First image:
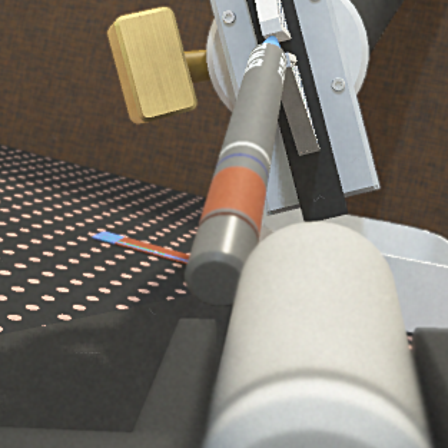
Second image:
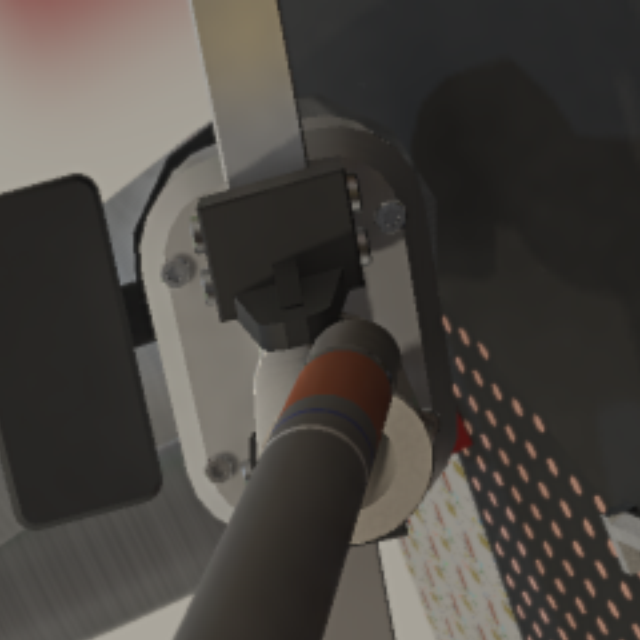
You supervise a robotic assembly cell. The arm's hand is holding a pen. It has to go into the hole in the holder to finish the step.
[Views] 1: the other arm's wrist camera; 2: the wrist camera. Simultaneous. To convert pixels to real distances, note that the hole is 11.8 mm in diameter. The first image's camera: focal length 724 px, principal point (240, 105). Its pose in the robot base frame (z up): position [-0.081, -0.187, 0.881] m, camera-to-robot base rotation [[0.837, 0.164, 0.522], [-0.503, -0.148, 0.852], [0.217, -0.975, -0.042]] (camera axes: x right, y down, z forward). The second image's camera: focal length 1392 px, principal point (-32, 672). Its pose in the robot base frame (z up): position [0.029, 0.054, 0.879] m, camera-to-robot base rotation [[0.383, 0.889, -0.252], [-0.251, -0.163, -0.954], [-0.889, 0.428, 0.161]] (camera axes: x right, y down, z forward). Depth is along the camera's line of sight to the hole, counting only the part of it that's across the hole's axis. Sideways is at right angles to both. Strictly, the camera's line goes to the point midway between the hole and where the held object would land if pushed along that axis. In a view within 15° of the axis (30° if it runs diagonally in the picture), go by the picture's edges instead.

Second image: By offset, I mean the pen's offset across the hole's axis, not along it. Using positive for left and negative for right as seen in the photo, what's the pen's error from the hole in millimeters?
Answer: -4 mm

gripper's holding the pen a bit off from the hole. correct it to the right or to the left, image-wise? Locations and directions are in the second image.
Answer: to the left

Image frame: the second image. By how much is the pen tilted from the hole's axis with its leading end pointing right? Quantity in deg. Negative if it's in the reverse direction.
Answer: 11

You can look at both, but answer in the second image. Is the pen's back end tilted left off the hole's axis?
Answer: yes

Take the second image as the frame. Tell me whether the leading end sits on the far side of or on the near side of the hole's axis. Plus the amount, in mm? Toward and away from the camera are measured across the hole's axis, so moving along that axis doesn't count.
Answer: near side, 14 mm

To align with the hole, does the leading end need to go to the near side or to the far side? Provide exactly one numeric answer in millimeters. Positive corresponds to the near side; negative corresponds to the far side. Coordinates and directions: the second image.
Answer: -14
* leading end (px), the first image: (217, 283)
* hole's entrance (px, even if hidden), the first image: (316, 293)
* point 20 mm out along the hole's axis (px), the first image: (316, 234)
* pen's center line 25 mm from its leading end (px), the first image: (237, 195)
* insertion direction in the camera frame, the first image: [-0.10, 0.22, -0.97]
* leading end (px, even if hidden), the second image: (355, 361)
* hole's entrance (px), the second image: (346, 466)
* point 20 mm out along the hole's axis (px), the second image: (359, 525)
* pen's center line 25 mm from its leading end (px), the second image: (325, 439)
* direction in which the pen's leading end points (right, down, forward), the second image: [0.34, -0.48, 0.81]
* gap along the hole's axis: 7 mm
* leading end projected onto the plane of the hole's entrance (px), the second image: (350, 345)
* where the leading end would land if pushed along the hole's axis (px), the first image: (210, 307)

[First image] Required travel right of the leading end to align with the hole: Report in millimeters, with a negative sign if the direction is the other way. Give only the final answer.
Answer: 14

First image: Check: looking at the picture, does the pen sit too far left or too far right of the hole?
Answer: Too far left
